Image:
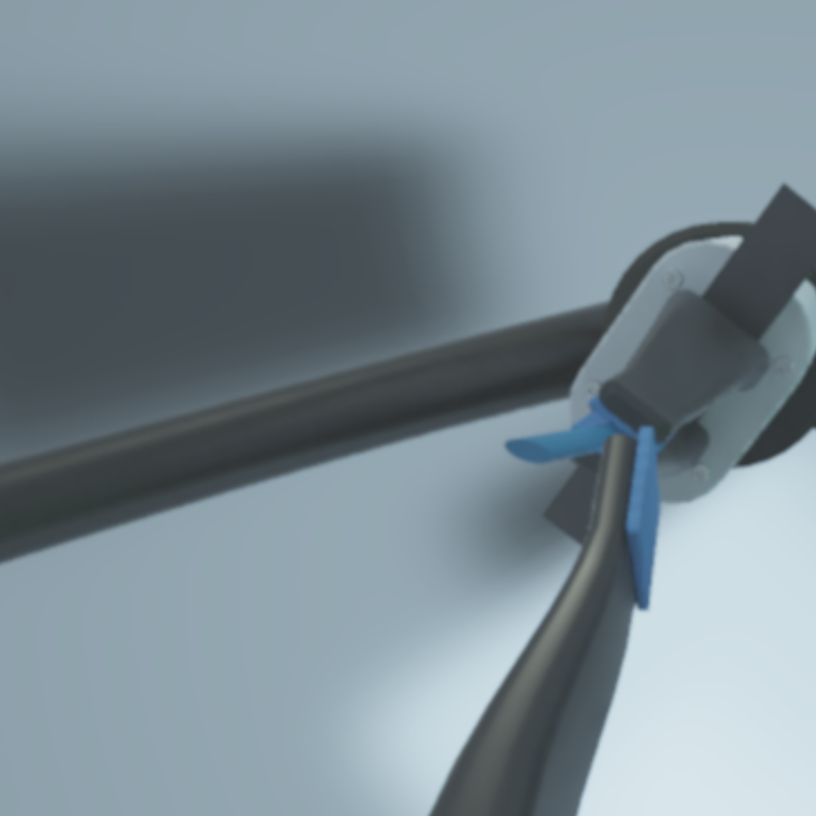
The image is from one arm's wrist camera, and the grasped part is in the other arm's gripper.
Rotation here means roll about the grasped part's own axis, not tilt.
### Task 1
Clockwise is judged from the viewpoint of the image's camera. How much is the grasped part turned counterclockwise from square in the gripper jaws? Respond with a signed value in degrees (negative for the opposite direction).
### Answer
24
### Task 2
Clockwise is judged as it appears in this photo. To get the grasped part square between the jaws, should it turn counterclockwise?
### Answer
No
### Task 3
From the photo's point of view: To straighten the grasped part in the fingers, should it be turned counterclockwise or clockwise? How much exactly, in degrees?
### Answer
Clockwise, 24 degrees
